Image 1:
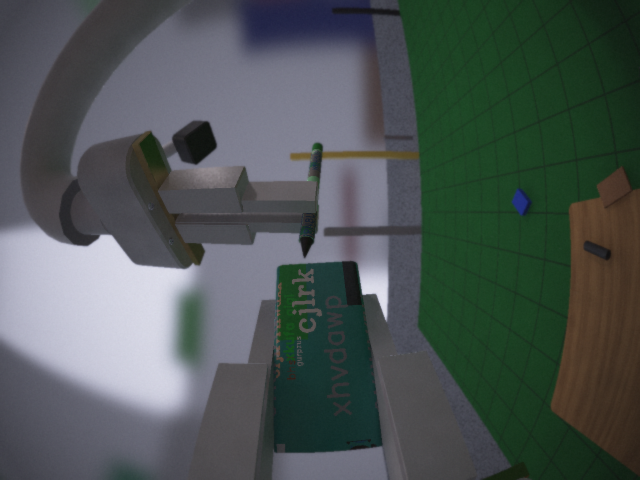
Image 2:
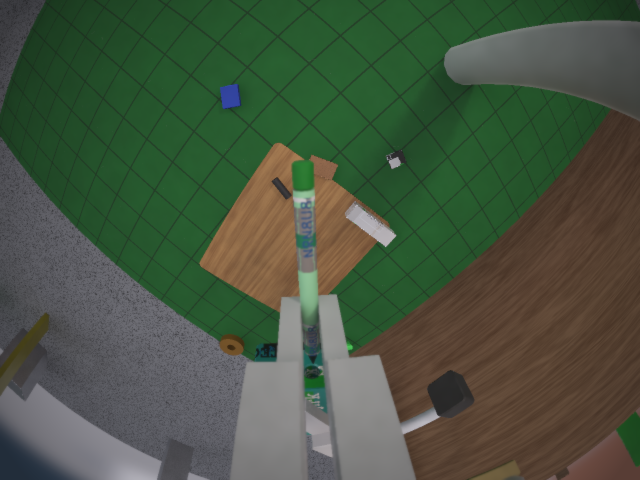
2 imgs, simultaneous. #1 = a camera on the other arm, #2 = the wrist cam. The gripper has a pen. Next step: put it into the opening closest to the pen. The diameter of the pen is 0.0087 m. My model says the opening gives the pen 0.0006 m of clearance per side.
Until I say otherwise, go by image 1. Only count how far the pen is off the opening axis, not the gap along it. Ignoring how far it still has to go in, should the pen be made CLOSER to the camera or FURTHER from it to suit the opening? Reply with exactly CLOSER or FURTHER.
FURTHER
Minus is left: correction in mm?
1.0 mm
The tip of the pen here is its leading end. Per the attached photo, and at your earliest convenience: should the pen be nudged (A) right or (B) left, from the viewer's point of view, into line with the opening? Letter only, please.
A
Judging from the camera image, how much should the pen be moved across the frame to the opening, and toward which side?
1.0 mm toward the right
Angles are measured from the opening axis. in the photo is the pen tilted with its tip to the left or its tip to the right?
left
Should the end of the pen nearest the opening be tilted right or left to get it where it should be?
right
